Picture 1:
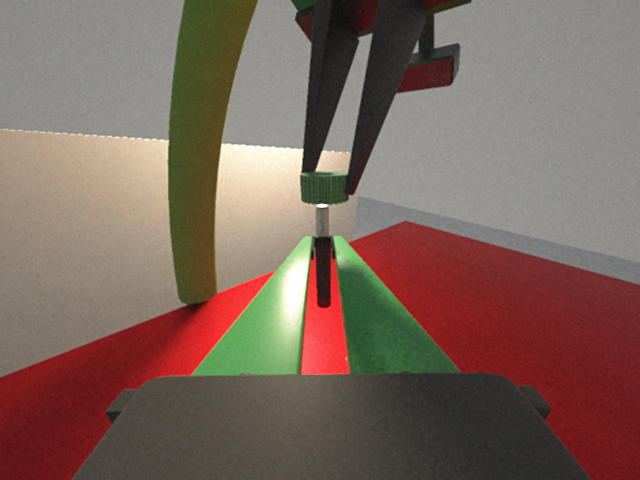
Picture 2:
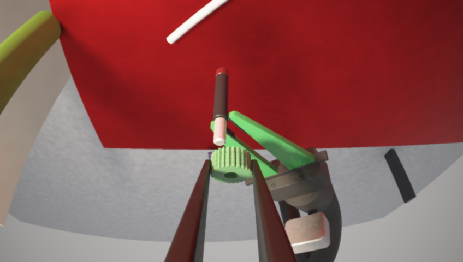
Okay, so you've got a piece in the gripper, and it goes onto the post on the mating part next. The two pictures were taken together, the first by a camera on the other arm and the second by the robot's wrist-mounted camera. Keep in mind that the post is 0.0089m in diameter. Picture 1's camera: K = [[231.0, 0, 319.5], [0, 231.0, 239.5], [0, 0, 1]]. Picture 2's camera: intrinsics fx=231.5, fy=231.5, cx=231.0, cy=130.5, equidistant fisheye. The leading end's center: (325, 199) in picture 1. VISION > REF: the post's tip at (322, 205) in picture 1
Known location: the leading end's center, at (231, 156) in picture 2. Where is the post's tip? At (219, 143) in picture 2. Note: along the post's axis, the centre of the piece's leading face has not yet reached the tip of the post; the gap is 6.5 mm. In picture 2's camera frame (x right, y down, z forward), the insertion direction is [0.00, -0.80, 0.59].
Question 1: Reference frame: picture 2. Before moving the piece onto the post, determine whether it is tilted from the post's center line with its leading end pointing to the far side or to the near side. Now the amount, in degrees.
0°

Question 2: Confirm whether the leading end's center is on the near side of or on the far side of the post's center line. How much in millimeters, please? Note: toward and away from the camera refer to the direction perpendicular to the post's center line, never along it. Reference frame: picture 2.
8 mm to the far side

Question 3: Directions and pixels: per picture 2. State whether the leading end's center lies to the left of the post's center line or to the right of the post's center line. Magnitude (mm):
8 mm right

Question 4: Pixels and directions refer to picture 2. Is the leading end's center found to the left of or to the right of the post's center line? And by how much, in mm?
8 mm right
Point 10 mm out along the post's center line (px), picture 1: (321, 190)
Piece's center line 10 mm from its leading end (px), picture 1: (324, 182)
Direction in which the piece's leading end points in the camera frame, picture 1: [0.02, 0.92, 0.38]
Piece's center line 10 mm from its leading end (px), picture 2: (231, 169)
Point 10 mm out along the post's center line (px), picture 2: (219, 155)
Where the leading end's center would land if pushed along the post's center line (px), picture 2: (231, 149)
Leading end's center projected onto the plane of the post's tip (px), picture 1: (325, 209)
